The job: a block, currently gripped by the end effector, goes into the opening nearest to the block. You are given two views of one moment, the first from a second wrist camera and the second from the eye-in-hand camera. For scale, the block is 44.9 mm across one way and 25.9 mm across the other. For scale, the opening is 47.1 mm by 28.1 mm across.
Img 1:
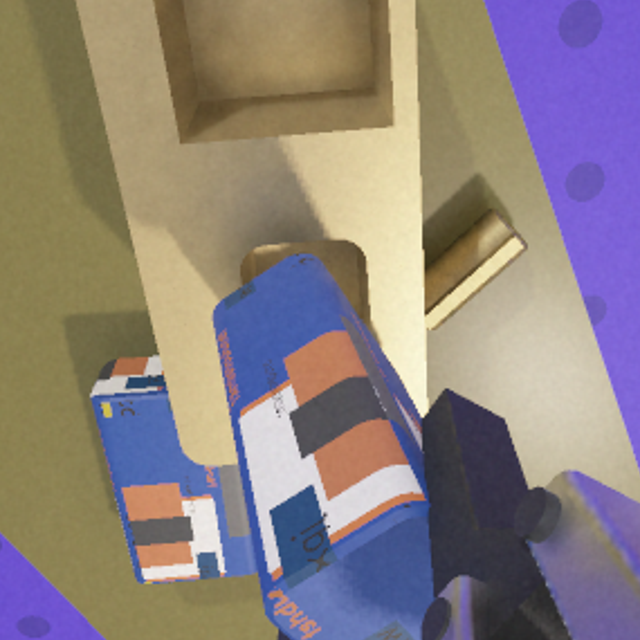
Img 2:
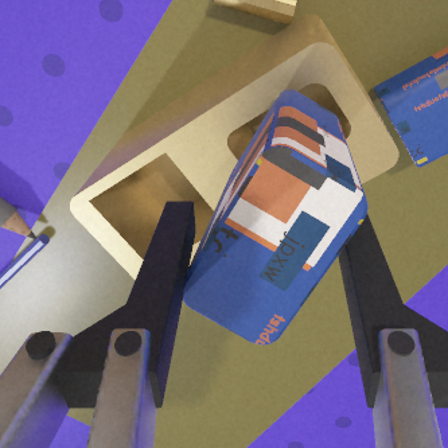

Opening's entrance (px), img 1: [312, 337]
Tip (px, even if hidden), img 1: [312, 351]
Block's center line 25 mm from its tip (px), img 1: [336, 416]
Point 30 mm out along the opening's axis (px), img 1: [316, 407]
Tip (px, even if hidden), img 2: [283, 150]
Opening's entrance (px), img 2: [288, 136]
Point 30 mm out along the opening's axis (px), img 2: [289, 171]
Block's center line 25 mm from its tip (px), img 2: [280, 172]
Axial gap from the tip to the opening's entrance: 11.0 mm
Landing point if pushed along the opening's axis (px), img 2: [283, 139]
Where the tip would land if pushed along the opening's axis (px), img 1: [310, 328]

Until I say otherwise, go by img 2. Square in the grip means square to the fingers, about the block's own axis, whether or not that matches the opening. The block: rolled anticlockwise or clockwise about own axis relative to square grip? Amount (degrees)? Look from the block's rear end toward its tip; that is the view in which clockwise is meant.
Clockwise, 30 degrees

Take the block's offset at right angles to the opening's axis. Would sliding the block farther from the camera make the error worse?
Yes

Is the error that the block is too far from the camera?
Yes

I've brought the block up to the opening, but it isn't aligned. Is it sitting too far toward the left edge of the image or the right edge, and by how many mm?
The left edge, 2.0 mm

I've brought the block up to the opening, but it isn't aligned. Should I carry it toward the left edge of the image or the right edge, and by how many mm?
The right edge, 2.0 mm

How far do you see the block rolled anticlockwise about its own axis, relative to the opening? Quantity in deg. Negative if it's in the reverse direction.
26

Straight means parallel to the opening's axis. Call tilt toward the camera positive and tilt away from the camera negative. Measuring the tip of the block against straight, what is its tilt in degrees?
-9°

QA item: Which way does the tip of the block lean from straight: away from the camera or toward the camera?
The tip leans 9° away from the camera.

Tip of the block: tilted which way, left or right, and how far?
2° to the right

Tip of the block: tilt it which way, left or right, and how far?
2° to the left

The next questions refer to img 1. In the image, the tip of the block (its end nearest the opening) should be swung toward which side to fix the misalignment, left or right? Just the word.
right

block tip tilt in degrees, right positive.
-9

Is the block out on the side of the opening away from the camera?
No

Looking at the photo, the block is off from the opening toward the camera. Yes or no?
Yes
